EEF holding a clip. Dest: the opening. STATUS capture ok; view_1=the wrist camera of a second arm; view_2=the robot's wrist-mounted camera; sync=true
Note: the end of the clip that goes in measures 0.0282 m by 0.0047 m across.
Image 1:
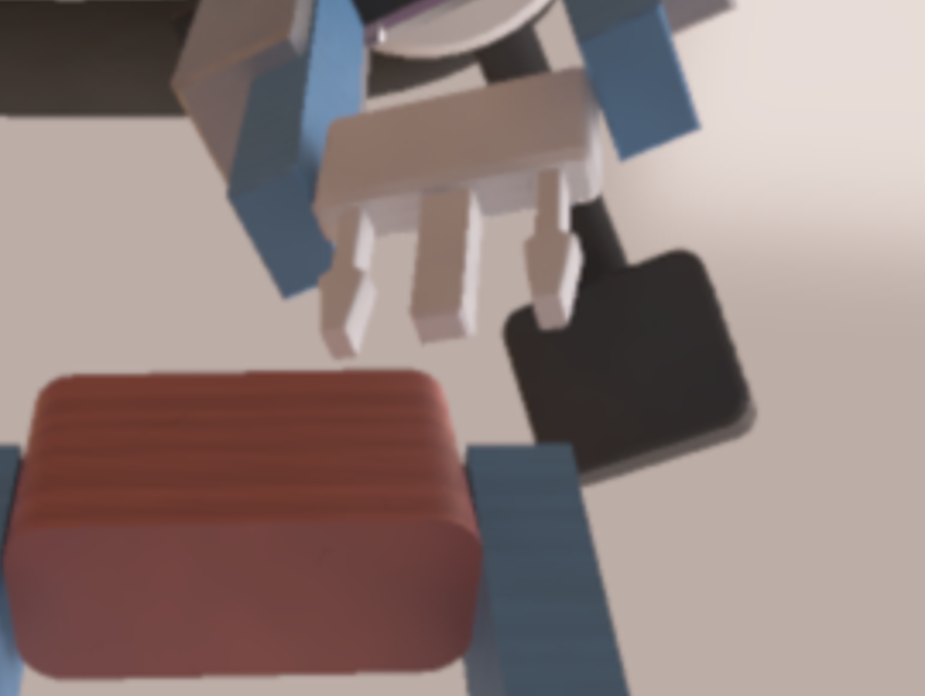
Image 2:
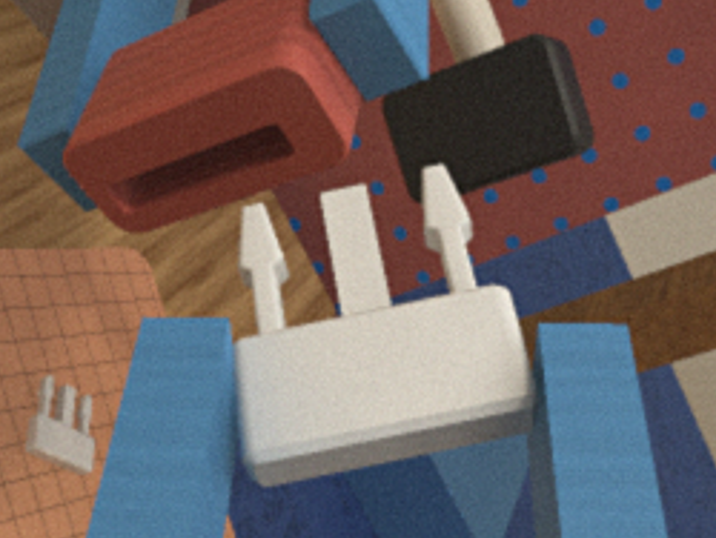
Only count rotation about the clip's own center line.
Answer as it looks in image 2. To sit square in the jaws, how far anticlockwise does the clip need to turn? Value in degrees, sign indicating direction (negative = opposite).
-7
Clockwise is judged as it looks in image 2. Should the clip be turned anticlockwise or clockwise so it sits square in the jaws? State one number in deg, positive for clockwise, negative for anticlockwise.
7
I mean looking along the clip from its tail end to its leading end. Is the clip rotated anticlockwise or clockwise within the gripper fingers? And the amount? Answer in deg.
anticlockwise, 7 degrees
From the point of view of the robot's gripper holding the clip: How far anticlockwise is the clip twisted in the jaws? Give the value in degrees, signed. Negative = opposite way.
7
